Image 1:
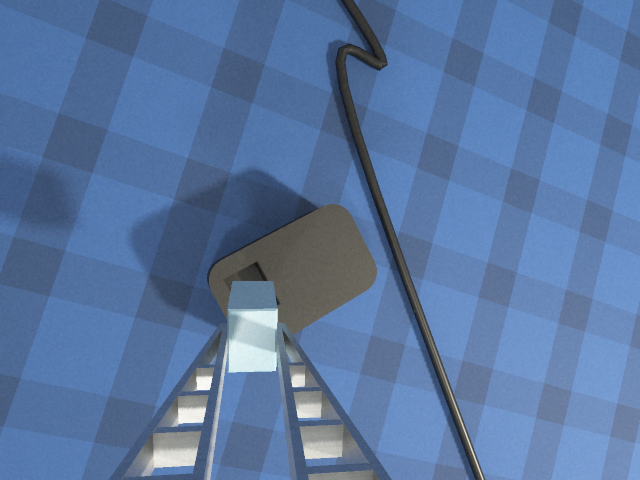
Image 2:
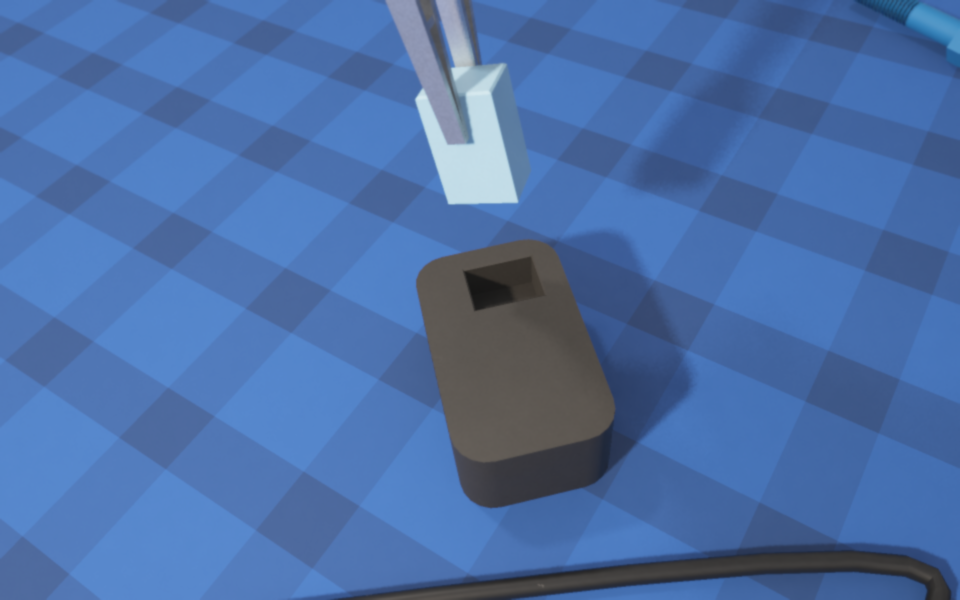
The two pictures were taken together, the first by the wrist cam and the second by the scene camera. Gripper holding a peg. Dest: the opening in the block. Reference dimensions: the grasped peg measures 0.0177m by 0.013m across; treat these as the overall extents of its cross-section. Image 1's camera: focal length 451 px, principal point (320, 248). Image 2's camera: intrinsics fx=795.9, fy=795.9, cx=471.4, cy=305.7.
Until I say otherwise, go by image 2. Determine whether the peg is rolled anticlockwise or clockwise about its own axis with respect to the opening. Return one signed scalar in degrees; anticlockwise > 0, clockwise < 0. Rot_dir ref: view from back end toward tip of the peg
-28.1
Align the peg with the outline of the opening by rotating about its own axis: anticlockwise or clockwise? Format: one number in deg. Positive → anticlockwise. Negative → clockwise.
28.1
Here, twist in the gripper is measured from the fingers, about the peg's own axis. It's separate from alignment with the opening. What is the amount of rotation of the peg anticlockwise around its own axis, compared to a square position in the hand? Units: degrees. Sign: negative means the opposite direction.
0.0
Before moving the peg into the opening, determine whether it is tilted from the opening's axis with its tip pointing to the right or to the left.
Right
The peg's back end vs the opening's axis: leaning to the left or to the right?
Left
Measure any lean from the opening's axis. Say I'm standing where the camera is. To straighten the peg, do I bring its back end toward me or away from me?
Toward
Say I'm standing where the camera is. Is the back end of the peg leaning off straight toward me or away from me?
Away
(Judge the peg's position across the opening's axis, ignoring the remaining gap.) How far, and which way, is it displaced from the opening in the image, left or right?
1 mm left
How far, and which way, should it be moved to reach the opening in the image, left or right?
1 mm right
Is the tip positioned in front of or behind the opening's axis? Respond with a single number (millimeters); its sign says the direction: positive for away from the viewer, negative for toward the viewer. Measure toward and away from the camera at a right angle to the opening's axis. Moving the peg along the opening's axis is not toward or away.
4
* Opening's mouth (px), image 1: (252, 291)
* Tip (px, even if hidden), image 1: (252, 306)
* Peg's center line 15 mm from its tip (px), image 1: (252, 322)
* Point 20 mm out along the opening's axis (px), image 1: (259, 295)
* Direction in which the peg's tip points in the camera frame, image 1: [-0.14, -0.19, 0.97]
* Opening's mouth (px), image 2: (503, 281)
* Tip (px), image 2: (490, 188)
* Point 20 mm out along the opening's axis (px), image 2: (500, 231)
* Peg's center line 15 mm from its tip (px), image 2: (476, 135)
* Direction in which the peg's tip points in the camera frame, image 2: [0.24, 0.72, 0.65]
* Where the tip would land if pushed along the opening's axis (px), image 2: (497, 270)
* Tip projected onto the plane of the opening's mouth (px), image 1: (242, 298)
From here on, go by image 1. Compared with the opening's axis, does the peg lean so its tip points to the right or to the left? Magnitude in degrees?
7.2° right
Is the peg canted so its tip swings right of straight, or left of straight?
Right
